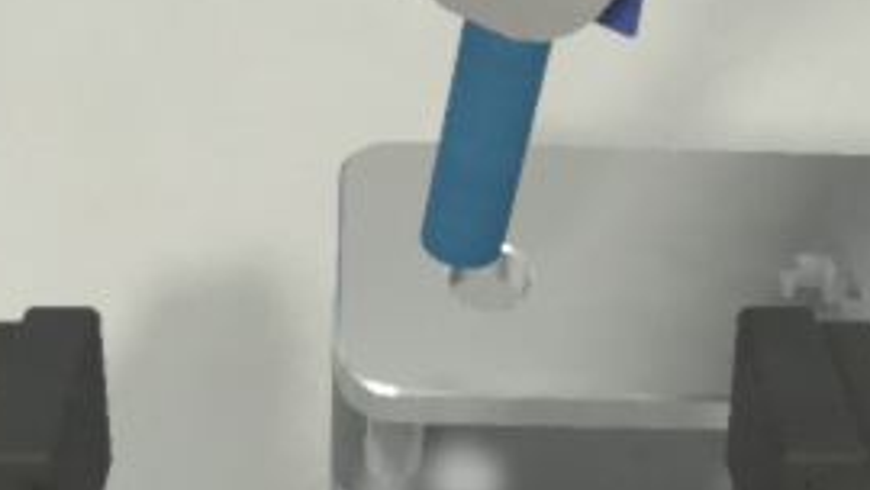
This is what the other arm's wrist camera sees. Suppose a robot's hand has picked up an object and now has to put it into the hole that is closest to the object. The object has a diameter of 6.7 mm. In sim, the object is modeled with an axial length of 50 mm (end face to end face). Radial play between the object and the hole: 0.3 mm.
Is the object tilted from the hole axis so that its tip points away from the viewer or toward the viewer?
toward

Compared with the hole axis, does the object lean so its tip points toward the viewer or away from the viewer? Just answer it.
toward

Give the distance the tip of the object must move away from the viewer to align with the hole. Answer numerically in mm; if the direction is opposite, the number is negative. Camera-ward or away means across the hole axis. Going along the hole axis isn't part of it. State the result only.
7

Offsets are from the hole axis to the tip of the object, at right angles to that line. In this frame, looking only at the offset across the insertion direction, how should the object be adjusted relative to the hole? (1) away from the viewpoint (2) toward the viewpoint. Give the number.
1

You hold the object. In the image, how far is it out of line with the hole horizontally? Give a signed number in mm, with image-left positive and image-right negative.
+3 mm

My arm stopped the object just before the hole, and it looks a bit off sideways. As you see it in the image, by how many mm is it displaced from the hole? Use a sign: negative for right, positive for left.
+3 mm

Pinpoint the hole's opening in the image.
(490, 276)

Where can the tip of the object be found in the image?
(461, 241)

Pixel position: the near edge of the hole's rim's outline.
(486, 308)

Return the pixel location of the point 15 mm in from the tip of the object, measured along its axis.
(495, 89)

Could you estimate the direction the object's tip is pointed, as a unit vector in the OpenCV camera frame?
[-0.15, 0.70, 0.70]

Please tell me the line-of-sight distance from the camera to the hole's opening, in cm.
18.0 cm

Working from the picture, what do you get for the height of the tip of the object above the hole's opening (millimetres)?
12 mm

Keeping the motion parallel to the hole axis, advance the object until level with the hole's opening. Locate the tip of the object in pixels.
(450, 335)

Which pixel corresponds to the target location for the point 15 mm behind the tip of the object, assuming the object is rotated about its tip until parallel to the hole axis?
(477, 103)
